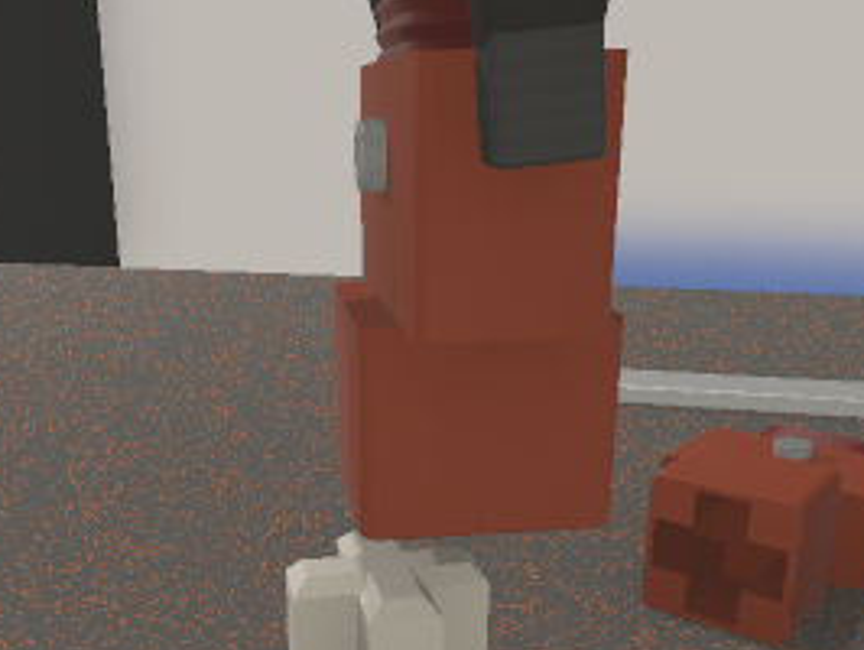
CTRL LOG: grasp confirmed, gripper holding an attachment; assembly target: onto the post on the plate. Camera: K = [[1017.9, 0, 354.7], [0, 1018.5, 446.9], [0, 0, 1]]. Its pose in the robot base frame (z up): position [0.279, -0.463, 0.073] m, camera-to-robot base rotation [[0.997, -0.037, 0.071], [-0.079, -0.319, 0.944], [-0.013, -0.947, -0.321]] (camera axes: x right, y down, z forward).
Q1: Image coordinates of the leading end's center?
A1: [461, 489]
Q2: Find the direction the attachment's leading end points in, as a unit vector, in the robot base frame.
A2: [0.00, 0.00, -1.00]
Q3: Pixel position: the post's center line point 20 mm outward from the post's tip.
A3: [385, 410]
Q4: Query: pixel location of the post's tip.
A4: [385, 561]
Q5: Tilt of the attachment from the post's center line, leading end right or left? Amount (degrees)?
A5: 0°
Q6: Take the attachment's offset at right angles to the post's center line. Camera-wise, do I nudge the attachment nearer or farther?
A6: nearer
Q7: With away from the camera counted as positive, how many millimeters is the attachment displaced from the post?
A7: 6.3 mm
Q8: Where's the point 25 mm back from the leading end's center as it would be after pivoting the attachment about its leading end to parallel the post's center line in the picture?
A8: [466, 297]
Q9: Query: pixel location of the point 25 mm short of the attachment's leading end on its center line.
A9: [466, 297]
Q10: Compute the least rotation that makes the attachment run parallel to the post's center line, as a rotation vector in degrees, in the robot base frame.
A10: [0, 0, 0]
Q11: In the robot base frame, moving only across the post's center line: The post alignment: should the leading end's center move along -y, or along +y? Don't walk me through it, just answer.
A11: -y
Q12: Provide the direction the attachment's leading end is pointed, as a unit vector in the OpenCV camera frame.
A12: [0.01, 0.95, 0.32]
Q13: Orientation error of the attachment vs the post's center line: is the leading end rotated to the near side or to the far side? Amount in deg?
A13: 0°
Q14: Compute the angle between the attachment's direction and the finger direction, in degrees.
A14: 5
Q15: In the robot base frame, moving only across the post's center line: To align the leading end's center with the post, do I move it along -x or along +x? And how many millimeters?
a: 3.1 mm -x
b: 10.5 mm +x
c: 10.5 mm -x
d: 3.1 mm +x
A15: c
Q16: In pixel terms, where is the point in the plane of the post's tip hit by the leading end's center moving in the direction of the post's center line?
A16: [460, 541]
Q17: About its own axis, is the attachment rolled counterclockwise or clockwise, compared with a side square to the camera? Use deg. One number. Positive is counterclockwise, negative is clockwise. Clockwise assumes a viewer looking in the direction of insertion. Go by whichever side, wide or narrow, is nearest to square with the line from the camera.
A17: +13
